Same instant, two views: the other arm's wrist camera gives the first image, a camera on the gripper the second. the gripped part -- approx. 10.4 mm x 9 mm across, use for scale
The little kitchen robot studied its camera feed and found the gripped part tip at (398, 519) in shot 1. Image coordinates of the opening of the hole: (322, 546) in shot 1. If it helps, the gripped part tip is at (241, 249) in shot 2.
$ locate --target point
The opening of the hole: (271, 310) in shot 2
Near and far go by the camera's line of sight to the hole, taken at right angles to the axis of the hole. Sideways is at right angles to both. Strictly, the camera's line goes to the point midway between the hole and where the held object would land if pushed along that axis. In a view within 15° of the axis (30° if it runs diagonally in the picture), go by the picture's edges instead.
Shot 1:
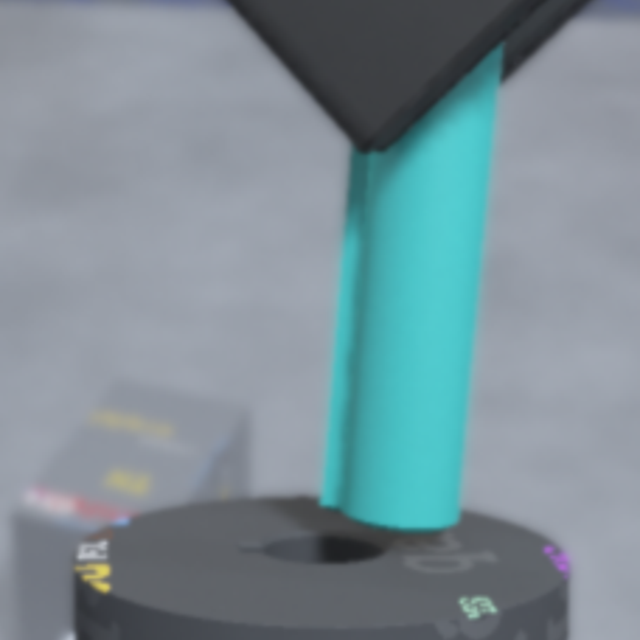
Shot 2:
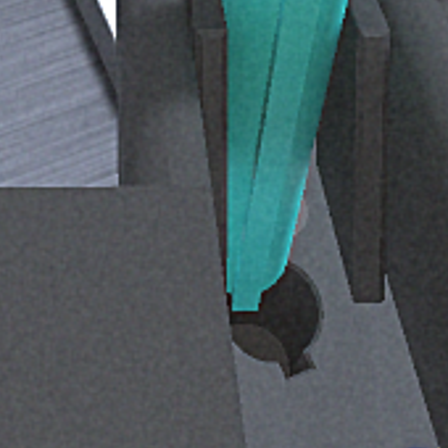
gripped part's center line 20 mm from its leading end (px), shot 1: (421, 259)
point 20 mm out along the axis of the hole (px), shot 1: (323, 285)
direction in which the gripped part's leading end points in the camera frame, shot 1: [-0.06, 0.99, 0.15]
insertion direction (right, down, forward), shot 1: [0.01, 0.99, 0.15]
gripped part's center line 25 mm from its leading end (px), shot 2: (258, 148)
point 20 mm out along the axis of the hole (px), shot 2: (294, 253)
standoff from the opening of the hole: 2 mm
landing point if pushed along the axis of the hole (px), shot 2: (239, 254)
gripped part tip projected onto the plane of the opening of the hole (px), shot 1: (398, 543)
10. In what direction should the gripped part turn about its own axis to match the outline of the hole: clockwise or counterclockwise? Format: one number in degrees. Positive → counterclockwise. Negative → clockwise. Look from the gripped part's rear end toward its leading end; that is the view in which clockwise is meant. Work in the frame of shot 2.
22
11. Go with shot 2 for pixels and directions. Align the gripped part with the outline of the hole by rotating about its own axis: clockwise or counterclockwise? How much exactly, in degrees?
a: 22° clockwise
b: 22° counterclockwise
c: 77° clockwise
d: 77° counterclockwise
b
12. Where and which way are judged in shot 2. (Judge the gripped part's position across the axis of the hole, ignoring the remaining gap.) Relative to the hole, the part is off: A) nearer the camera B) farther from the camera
B
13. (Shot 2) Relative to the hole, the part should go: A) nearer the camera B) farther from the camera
A
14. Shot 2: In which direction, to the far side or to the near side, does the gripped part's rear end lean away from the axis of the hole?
far side
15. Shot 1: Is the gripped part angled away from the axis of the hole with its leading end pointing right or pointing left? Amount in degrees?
left, 4°
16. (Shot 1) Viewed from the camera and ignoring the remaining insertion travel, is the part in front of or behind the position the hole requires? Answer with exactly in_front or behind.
behind
